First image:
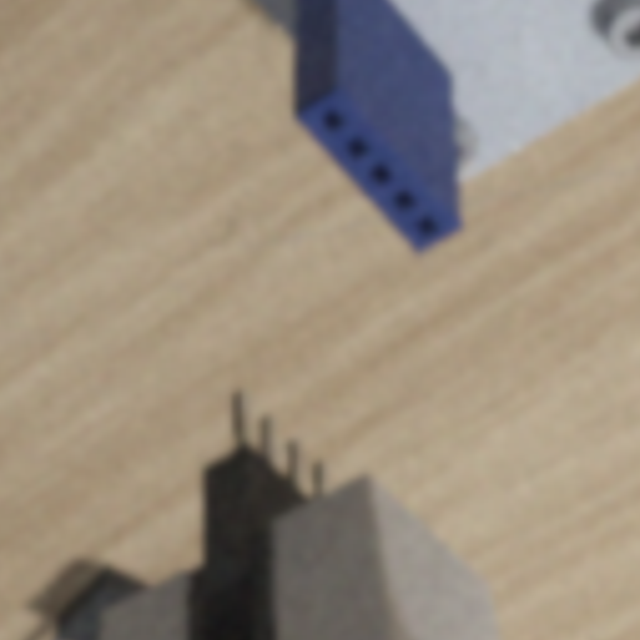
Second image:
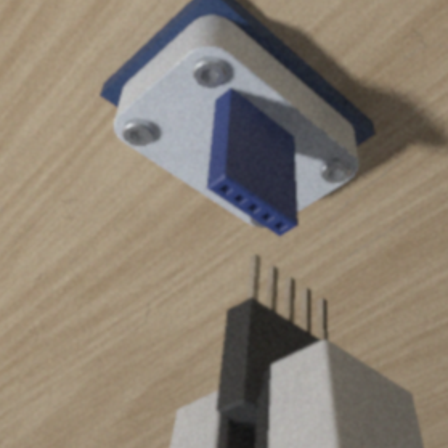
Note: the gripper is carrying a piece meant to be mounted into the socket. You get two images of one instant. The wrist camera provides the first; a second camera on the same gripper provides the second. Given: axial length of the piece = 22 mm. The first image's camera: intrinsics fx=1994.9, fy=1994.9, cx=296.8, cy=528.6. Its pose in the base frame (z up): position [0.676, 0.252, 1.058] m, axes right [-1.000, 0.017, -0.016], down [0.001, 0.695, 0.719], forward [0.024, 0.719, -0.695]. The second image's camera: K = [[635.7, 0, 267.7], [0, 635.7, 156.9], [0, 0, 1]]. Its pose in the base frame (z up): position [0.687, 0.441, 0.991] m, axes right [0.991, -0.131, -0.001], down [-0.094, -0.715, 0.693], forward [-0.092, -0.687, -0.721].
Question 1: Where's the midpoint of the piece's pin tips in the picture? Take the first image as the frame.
[294, 442]
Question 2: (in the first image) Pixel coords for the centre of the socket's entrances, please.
[379, 175]
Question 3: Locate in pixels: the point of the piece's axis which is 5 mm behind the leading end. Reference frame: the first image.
[296, 485]
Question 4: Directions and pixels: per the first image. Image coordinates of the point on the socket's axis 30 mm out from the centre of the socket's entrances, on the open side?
[384, 407]
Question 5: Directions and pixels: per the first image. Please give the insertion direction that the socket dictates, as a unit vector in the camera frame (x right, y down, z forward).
[0.02, -0.72, 0.70]
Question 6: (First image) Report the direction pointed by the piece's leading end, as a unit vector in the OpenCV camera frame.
[-0.03, -0.72, 0.69]
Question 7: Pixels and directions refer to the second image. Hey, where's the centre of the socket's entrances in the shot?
[253, 208]
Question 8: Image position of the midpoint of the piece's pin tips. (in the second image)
[290, 279]
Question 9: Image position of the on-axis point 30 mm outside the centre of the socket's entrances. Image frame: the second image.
[250, 360]
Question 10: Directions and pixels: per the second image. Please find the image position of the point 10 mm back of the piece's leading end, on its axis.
[288, 342]
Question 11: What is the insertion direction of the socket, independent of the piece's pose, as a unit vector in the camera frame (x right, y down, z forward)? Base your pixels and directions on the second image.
[0.00, -0.69, 0.72]
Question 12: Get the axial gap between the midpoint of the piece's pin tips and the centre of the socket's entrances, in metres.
0.023
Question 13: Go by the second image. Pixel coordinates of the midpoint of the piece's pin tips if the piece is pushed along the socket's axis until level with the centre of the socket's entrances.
[287, 165]
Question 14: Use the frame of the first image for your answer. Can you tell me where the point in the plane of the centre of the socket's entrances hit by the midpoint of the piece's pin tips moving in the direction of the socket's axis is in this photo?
[298, 267]
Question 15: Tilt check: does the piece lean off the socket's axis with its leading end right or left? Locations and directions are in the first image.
left
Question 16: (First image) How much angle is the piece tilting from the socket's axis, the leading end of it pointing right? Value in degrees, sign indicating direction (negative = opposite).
-3
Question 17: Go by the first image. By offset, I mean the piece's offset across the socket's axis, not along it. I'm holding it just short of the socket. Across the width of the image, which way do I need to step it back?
To the right.
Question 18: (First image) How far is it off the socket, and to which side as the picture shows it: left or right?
7 mm to the left
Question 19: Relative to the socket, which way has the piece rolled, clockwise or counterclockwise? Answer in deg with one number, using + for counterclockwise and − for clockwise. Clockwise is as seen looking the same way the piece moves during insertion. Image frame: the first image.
0
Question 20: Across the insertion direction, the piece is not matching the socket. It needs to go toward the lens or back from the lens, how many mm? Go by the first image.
Toward the lens, 10 mm.
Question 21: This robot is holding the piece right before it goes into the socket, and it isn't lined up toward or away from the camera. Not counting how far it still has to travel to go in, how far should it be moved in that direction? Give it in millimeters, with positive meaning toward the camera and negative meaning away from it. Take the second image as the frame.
-11 mm
